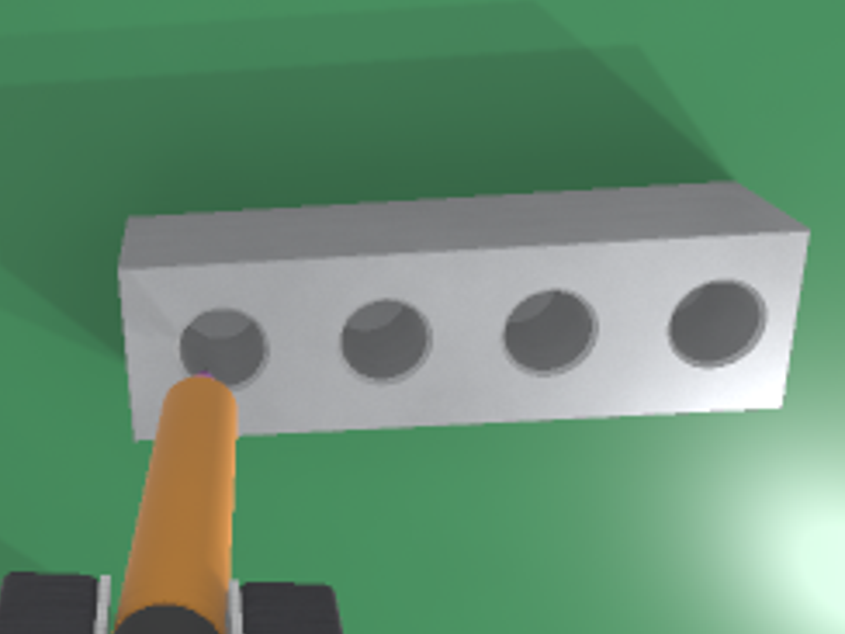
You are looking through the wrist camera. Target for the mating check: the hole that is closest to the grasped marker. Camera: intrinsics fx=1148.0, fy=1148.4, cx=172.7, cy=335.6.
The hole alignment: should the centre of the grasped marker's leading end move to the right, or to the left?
right
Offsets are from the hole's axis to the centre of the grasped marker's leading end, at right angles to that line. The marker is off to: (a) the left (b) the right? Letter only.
a
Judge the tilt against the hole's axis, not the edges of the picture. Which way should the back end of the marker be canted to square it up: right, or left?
It should be canted right.
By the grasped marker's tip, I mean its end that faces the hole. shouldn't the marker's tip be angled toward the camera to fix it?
yes
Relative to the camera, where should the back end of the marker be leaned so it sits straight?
Away from the camera
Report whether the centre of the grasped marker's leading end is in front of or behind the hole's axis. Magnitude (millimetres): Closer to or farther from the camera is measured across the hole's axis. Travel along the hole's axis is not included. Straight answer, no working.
behind, 2.5 mm
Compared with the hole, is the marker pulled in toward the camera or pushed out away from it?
Pushed out
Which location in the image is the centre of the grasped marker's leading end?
[204, 372]
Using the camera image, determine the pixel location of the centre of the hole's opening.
[221, 351]
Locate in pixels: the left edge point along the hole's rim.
[178, 352]
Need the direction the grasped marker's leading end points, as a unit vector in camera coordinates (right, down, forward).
[0.07, -0.31, 0.95]
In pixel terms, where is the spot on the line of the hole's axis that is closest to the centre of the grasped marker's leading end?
[222, 362]
